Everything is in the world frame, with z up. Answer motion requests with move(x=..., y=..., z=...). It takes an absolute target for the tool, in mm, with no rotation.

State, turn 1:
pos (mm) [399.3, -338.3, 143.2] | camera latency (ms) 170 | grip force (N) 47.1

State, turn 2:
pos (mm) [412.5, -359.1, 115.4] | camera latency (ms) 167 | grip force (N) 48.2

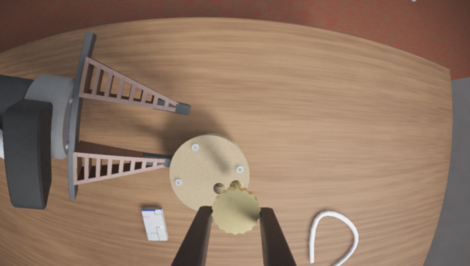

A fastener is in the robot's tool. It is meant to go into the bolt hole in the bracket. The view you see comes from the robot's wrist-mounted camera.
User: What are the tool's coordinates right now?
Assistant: [412.5, -359.1, 115.4]

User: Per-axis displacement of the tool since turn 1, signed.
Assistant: [13.2, -20.8, -27.8]
